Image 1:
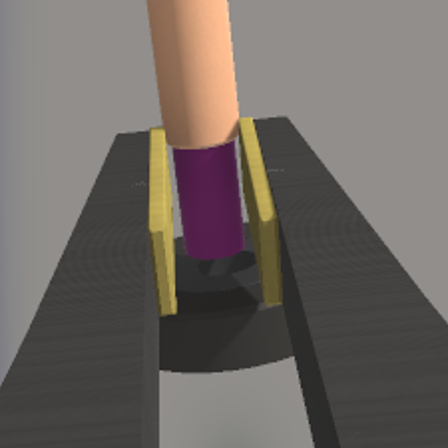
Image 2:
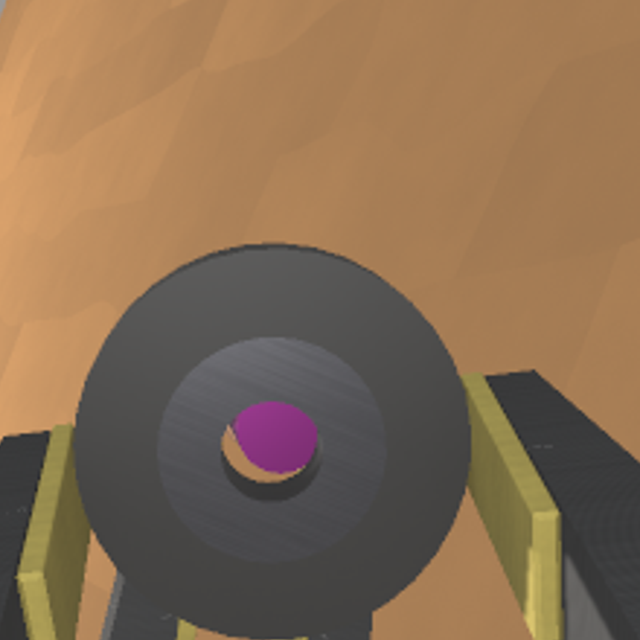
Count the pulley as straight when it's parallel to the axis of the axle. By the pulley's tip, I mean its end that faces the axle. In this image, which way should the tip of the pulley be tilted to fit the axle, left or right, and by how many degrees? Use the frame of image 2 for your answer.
Left, 4 degrees
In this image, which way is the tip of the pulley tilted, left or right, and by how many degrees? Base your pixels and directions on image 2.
Right, 4 degrees
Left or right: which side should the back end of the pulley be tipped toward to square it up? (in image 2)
Right
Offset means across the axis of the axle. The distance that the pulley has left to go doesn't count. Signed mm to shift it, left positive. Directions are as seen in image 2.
-2 mm
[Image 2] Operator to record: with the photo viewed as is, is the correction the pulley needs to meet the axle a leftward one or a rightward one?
Rightward
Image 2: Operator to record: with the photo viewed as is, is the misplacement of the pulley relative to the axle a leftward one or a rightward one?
Leftward
